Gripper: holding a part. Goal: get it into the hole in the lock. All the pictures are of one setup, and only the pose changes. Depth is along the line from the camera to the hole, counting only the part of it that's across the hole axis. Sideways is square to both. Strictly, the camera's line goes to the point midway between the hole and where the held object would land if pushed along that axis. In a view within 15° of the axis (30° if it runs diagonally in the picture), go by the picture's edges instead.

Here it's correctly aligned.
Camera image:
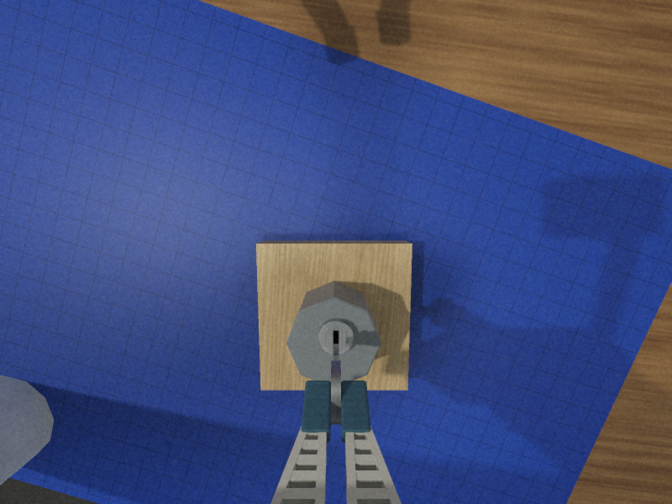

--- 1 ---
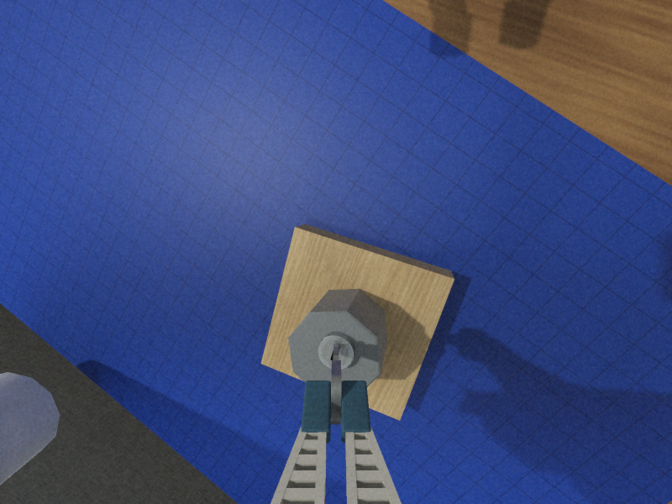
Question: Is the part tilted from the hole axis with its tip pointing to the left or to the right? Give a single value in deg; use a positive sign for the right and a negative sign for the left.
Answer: -11
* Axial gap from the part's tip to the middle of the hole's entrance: 1.5 mm

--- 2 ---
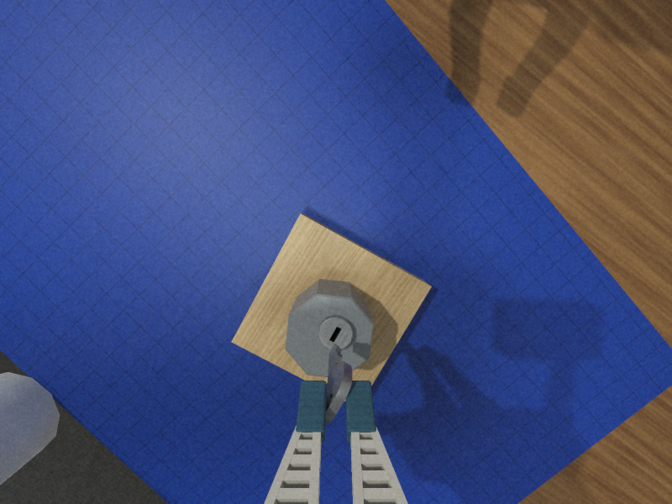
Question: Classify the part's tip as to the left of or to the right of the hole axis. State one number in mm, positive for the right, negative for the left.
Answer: 0.0
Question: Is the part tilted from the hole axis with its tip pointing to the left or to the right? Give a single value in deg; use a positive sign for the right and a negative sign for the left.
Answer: 0
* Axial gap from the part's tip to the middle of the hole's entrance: 16.6 mm

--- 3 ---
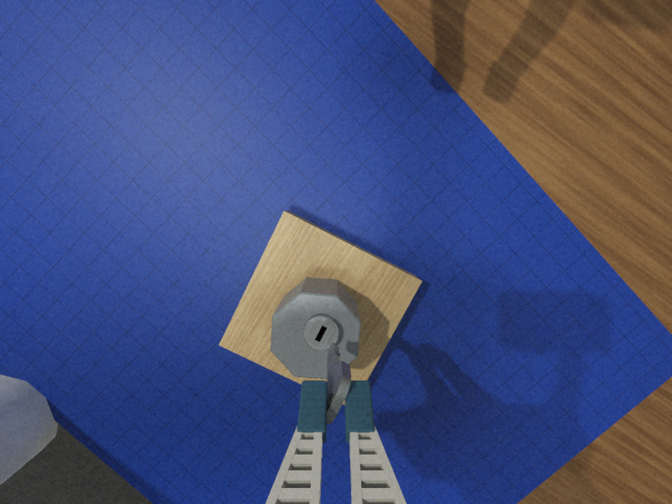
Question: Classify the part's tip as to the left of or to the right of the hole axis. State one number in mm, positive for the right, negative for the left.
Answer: 6.9
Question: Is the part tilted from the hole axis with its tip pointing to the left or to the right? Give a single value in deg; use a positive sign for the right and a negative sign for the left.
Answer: -1
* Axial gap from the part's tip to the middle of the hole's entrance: 10.5 mm

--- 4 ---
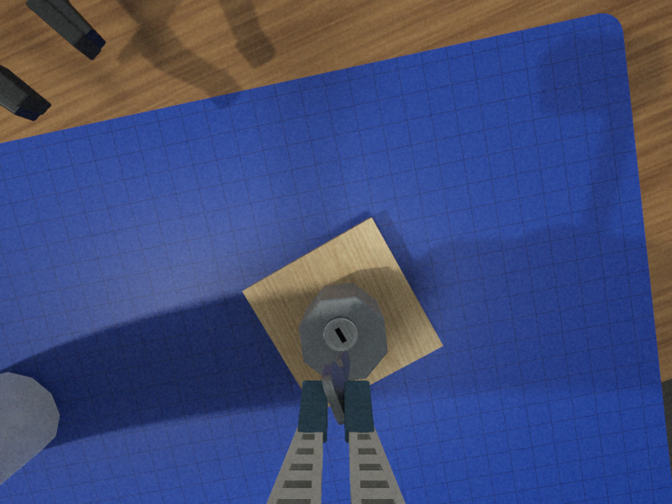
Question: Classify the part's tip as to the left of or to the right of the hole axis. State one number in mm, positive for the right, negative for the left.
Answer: 2.3
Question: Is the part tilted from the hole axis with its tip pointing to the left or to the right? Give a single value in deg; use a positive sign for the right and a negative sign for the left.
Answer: 5
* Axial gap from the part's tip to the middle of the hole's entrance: 16.8 mm

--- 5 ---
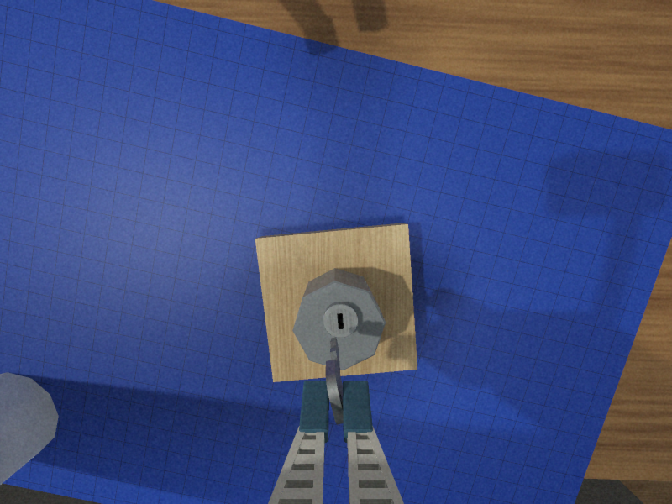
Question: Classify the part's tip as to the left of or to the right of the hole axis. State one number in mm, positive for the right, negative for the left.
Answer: -3.4
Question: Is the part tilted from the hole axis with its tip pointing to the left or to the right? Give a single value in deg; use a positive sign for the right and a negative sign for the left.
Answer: -1
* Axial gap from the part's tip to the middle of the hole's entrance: 14.6 mm

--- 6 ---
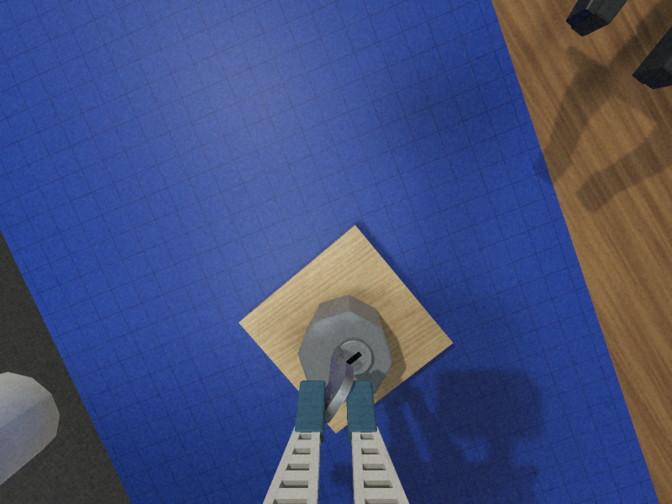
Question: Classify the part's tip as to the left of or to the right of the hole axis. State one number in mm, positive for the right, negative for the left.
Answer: -8.4
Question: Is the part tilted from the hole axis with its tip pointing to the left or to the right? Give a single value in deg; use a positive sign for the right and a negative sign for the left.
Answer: 0
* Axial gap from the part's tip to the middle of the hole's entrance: 8.9 mm

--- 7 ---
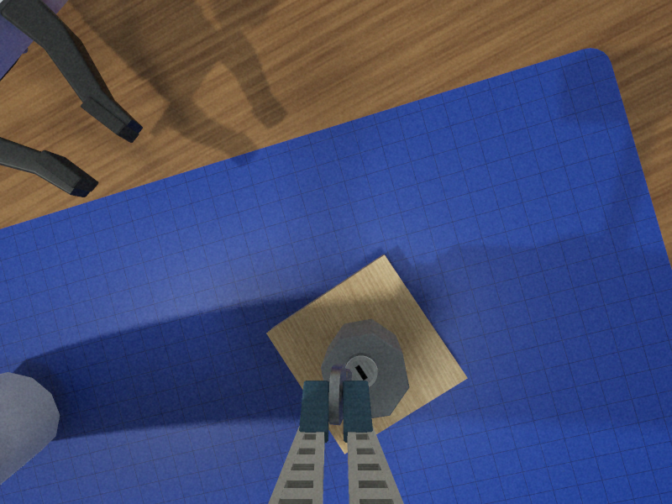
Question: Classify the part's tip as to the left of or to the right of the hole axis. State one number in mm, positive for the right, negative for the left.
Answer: -6.4
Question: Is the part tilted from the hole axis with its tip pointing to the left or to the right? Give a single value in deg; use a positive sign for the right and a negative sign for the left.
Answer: 4
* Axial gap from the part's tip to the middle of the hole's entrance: 23.8 mm
